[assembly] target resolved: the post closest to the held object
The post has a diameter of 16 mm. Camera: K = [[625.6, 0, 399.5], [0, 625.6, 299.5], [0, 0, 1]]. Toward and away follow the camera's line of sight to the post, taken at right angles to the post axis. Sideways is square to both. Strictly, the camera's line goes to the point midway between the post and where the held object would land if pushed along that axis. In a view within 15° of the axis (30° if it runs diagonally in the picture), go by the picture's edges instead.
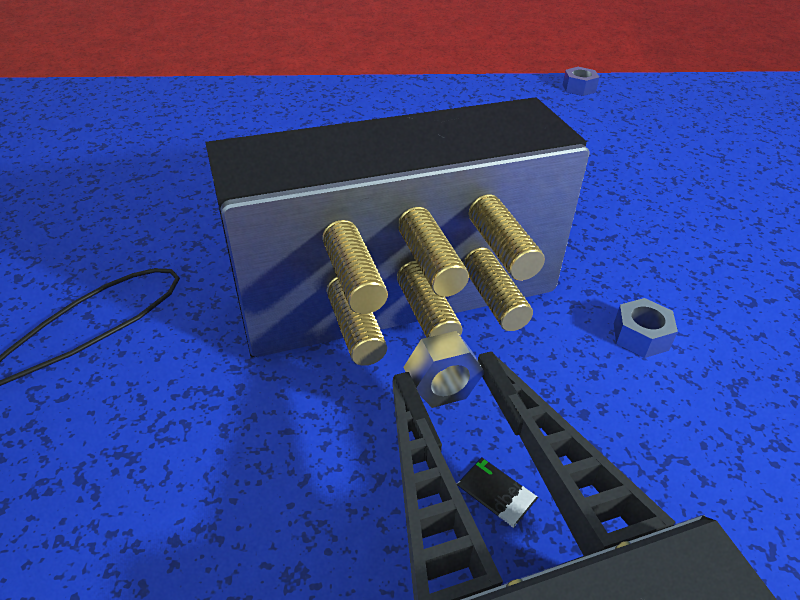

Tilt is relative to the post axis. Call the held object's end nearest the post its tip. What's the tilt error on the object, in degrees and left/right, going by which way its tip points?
2° left
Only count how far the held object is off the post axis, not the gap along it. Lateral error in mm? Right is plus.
-7.4 mm
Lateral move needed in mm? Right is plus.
7.4 mm
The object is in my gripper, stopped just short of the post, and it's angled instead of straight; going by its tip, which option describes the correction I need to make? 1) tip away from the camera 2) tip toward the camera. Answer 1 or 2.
2
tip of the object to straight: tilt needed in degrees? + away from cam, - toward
-4°
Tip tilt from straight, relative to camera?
4° away from the camera.
